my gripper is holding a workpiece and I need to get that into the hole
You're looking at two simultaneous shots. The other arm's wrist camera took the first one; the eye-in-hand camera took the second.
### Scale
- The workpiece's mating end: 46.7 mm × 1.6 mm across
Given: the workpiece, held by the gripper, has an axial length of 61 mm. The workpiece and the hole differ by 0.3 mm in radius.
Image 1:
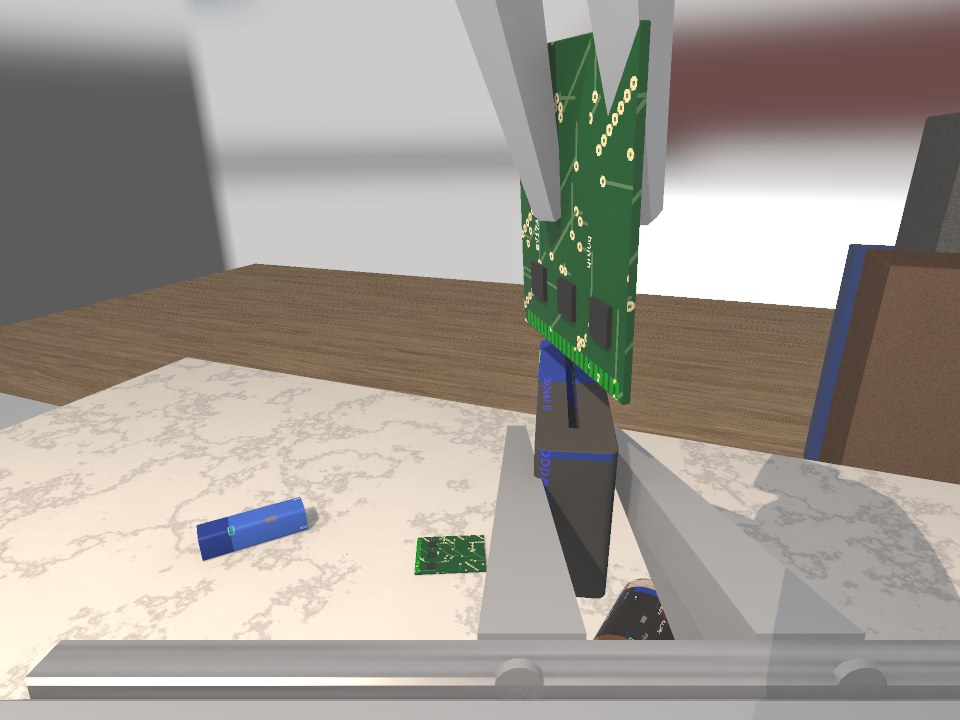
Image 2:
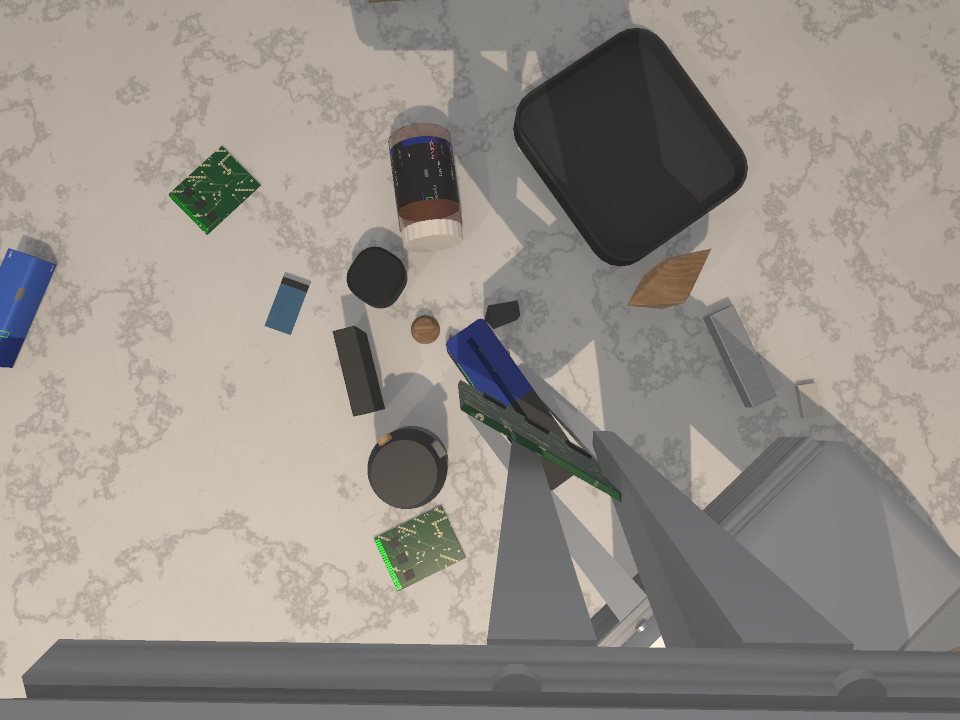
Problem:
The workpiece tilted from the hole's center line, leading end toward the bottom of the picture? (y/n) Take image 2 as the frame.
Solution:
no

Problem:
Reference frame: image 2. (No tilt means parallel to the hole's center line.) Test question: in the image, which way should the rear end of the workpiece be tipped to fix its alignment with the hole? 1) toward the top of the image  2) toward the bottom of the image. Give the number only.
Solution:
1

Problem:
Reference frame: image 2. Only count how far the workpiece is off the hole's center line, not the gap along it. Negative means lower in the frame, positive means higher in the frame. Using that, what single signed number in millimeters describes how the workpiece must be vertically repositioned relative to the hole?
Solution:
+6.3 mm

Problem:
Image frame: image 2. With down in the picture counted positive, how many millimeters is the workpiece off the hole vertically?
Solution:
6.3 mm

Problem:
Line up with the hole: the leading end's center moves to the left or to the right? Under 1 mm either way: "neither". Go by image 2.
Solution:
left

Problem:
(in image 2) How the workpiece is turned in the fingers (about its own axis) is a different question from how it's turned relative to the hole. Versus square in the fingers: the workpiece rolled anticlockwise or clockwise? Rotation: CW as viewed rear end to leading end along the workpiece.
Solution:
clockwise

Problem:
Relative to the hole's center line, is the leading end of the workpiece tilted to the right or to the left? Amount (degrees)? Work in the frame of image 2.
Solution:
0°

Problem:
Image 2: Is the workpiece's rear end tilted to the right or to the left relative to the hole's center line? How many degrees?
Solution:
0°

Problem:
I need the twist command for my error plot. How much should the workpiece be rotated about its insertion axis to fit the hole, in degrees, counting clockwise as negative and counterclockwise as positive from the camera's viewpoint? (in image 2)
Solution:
-25°

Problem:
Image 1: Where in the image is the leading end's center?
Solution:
[569, 356]

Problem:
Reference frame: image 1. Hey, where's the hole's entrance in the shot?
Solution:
[570, 379]

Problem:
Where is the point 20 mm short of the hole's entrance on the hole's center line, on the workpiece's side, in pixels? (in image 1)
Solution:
[574, 298]

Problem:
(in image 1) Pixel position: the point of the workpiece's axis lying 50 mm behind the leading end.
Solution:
[569, 107]

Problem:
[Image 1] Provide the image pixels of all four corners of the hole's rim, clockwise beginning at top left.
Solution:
[564, 344], [572, 344], [579, 428], [568, 428]

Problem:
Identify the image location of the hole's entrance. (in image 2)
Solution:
[510, 398]

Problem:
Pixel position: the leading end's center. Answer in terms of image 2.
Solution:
[524, 419]

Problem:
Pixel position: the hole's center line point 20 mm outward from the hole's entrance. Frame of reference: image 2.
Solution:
[517, 400]

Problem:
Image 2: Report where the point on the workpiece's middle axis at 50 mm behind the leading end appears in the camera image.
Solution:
[552, 452]

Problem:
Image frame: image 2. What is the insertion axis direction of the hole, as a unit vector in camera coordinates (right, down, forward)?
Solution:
[-0.05, 0.04, 1.00]

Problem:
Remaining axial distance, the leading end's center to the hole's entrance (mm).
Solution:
8.8 mm

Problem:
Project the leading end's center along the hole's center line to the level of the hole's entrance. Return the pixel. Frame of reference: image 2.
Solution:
[520, 417]

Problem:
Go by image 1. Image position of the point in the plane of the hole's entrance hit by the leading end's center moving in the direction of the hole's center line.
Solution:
[567, 392]
